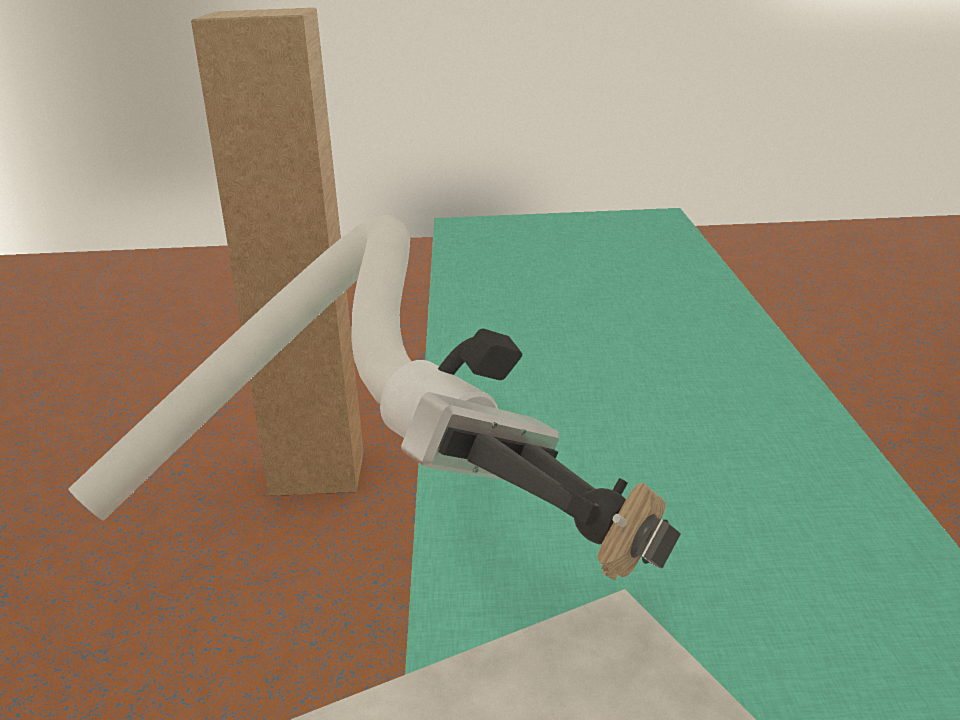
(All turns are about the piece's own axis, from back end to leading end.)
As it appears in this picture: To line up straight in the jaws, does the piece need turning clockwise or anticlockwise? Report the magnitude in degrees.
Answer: anticlockwise, 17°
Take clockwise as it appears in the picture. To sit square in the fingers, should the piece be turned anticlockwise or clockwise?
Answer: anticlockwise
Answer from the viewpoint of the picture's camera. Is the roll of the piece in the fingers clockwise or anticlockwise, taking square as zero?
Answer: clockwise
